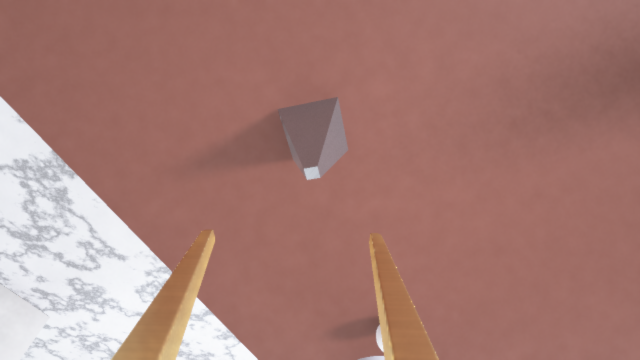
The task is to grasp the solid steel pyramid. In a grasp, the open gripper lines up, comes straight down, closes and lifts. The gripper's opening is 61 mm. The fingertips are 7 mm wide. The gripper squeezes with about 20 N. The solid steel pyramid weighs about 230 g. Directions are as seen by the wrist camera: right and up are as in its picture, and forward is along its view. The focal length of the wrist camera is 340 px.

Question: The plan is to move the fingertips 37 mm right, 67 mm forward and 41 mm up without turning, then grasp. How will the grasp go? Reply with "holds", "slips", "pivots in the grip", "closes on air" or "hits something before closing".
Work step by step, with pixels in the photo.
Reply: Open fingertips: [312, 146] and [416, 149]
Their height above the table: 23 mm
Way in: a finger hits the solid steel pyramid at [306, 168].
Answer: hits something before closing

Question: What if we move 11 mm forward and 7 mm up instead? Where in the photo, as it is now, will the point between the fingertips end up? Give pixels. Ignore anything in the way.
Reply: [294, 216]

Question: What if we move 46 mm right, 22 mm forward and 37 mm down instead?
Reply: [397, 308]

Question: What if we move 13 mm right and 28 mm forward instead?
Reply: [323, 226]

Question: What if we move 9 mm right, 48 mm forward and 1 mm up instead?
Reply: [315, 220]
